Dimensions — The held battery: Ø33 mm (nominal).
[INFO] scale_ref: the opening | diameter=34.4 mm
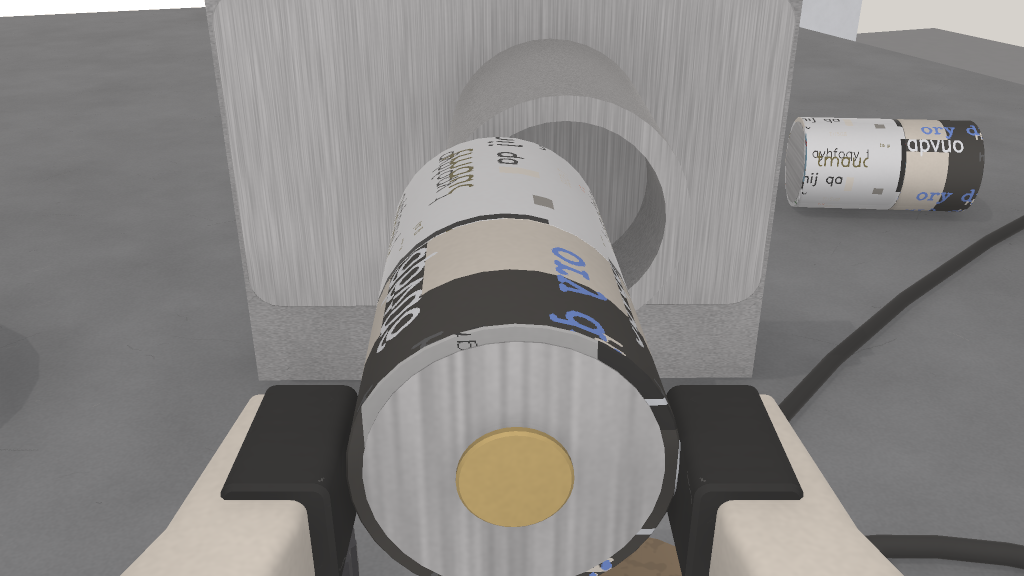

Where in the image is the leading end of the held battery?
[497, 236]
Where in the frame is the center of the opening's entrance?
[563, 222]
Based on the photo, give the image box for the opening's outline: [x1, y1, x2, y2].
[460, 122, 665, 312]
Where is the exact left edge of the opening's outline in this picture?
[460, 230]
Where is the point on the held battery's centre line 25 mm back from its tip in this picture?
[502, 307]
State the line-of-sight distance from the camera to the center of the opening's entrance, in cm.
15.0 cm
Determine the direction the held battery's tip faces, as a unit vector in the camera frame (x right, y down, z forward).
[-0.04, -0.43, 0.90]
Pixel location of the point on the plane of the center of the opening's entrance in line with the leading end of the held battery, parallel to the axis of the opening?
[497, 220]
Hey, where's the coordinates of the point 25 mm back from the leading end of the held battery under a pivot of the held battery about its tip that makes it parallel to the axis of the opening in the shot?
[496, 307]
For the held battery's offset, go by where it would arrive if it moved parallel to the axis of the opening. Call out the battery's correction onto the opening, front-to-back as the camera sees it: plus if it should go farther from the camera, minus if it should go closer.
+1.3 mm
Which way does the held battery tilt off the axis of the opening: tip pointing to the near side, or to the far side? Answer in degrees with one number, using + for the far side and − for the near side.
0
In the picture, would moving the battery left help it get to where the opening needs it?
No
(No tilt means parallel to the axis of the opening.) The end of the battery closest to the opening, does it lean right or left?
It leans left.
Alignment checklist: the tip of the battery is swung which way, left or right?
left
